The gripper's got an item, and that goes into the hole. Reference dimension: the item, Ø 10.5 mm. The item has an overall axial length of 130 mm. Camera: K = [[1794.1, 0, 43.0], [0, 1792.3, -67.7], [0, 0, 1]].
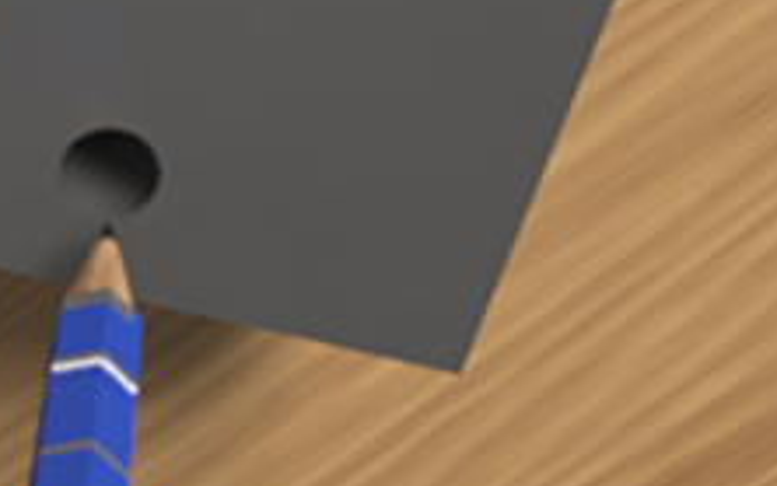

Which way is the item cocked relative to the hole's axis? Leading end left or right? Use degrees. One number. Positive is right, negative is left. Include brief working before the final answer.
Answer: Leading end at [108, 227]
30 mm back along its center line: [92, 364]
If it were straight, that would be at [117, 366]
The difference has a component of 25.4 px left
At about 9.19 px/mm, that's 25.4 / 9.19 = 2.8 mm
Its tail end leans asin(2.8 / 30) = 5° that way, so its leading end points right
Answer: +5
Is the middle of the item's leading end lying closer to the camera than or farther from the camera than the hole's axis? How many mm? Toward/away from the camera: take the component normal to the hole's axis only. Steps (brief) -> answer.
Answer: Leading end at [108, 227], hole at [109, 173]
Gap along the axis ≈ 3.0 mm
Pushed straight in, it lands at [107, 215]
Its miss has a component of 41.3 px farther from the camera
Scale that way ≈ 7.05 px/mm
Offset = 41.3 / 7.05 = 5.9 mm
Answer: 5.9 mm farther
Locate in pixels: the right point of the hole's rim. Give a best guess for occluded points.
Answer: [160, 170]
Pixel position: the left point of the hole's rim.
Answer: [58, 177]
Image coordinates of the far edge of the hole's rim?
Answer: [112, 218]
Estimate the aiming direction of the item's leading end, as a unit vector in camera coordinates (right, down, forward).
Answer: [0.09, -0.35, 0.93]
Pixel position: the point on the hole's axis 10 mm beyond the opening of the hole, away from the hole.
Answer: [112, 213]
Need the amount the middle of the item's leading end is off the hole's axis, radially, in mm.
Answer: 5.9
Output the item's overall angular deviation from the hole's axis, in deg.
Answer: 5
